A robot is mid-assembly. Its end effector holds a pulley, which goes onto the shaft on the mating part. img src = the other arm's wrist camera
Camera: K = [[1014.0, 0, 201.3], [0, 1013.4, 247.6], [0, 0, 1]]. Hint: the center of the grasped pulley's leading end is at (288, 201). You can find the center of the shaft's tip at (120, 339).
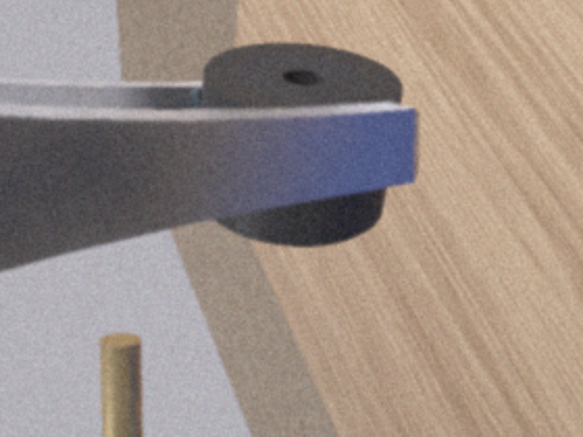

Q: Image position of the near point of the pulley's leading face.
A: (293, 250)

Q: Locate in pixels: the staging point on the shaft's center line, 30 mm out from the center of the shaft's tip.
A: (115, 120)

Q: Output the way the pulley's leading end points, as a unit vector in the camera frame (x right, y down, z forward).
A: [-0.05, 0.85, 0.52]

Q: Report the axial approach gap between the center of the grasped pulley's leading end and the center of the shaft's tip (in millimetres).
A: 15.1 mm

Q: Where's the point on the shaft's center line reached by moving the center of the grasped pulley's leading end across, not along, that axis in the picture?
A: (117, 231)

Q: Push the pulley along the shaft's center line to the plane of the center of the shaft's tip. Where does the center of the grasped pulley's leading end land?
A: (287, 296)

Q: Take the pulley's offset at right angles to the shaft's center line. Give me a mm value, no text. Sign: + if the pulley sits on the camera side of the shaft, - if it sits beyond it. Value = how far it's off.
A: -20.3

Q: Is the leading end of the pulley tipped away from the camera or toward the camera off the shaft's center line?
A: away

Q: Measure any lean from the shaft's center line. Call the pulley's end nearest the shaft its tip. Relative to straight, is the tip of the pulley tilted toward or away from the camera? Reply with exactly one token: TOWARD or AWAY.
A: AWAY

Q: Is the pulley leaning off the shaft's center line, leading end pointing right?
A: no

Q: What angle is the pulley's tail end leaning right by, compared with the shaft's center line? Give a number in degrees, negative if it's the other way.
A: +3

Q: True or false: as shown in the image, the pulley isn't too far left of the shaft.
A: True

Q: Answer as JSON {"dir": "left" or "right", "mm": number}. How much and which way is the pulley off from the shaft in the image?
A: {"dir": "right", "mm": 24.3}

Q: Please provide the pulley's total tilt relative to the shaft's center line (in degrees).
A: 18°
